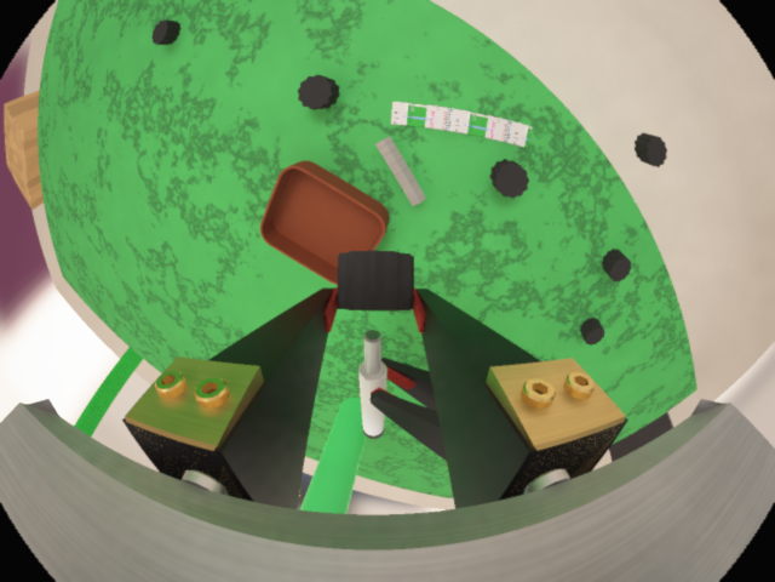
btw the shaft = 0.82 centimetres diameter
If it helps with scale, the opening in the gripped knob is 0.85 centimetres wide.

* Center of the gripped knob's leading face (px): (375, 308)
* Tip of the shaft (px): (372, 334)
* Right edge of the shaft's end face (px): (379, 334)
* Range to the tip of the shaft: 12.3 cm
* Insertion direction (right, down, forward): [-0.04, 0.81, 0.59]
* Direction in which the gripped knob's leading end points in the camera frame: [-0.01, 1.00, 0.00]
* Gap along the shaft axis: 17 mm
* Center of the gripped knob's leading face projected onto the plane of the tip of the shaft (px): (374, 337)
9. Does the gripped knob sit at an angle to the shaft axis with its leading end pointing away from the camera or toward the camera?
Toward
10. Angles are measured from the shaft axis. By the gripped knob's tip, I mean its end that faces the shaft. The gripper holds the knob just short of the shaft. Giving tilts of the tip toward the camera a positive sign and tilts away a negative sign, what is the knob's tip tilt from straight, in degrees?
+37°
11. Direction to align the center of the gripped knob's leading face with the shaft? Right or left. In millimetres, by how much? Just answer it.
Left, 1 mm
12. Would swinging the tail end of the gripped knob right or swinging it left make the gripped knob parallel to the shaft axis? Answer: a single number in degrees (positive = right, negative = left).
0
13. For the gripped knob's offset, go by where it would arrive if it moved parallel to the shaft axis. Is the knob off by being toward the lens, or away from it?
Toward the lens, 2 mm.
